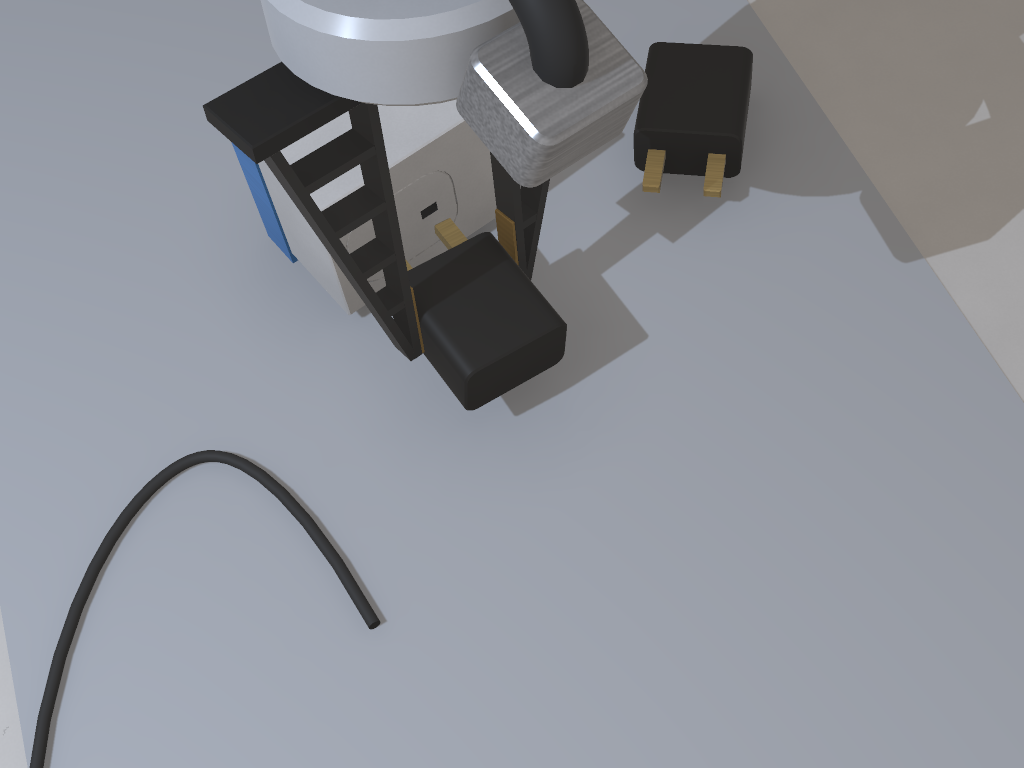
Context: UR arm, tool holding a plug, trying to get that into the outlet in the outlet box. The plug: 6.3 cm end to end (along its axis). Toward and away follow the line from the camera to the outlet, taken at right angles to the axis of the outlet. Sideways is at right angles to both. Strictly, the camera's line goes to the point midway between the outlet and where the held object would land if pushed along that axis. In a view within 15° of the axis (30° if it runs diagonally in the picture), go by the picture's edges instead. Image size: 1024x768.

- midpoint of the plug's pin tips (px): [414, 238]
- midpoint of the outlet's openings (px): [403, 227]
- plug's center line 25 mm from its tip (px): [453, 288]
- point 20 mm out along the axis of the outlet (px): [437, 261]
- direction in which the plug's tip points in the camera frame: [-0.56, -0.71, 0.43]
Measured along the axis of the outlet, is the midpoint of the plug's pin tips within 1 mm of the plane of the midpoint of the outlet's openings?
no
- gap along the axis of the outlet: 0.0076 m
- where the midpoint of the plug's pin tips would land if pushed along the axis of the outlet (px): [401, 225]
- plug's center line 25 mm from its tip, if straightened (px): [457, 282]
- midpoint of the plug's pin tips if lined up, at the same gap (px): [416, 240]
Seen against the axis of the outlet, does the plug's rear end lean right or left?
left
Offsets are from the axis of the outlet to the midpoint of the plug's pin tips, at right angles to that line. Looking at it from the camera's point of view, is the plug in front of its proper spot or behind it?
front
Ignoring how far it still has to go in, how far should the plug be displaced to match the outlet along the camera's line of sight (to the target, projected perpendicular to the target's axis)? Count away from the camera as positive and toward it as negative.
+1.6 mm
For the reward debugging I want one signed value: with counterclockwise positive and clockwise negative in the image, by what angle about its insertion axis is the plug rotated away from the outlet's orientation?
-5°
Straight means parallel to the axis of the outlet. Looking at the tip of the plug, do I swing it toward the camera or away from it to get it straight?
Away
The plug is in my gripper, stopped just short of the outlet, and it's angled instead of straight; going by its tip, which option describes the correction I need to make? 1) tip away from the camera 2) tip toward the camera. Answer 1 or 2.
1
